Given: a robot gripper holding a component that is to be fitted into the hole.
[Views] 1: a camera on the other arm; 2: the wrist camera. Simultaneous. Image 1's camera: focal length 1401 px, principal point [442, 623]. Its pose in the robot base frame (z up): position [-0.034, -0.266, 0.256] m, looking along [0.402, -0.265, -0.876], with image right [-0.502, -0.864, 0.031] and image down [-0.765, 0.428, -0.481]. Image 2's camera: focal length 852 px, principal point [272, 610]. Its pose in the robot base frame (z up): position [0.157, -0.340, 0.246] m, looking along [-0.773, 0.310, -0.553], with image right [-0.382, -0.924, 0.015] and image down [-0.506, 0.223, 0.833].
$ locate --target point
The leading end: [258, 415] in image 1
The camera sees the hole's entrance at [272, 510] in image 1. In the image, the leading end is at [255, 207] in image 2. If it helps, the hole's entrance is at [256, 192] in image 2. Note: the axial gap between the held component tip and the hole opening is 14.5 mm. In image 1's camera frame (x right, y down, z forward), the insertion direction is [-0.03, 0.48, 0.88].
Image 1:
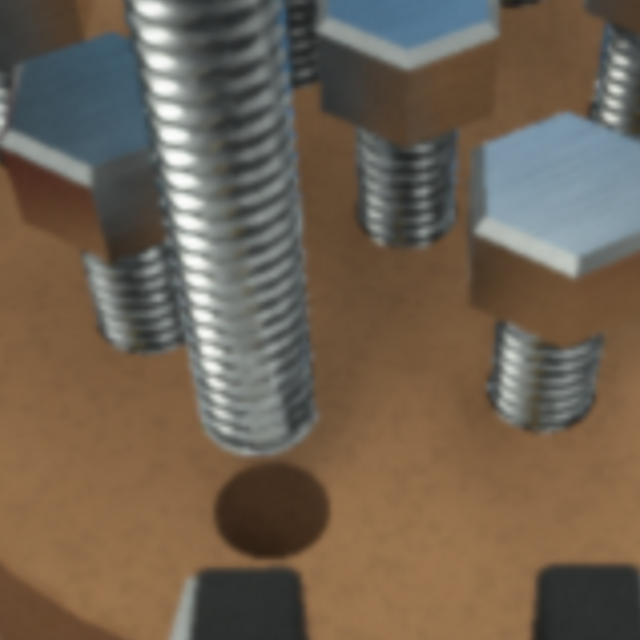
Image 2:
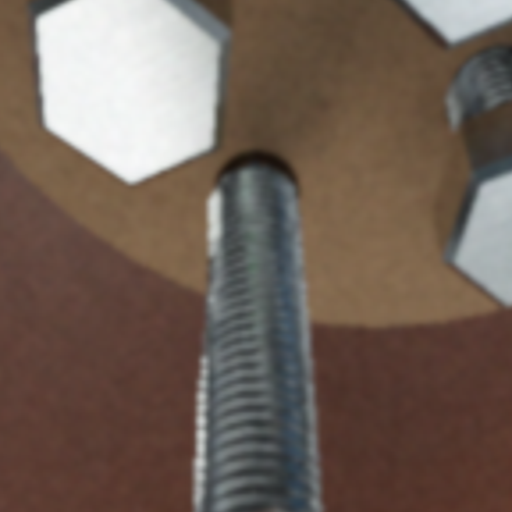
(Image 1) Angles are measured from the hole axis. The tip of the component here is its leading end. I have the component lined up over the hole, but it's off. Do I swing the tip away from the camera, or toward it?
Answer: Away from the camera.
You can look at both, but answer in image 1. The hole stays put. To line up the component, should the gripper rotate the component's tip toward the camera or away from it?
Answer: Rotate the tip 3.4° away from the camera.
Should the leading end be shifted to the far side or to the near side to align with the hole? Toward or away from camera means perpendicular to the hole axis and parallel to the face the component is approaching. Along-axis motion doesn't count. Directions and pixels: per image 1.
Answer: Near side
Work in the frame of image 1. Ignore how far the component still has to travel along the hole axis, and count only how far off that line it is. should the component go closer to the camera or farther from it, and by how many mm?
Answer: closer to the camera, 6 mm
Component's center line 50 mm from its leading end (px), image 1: [217, 104]
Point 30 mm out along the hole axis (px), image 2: [257, 290]
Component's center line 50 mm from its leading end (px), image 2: [257, 387]
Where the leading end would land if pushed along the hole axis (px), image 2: [255, 162]
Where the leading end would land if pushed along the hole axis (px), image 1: [267, 476]
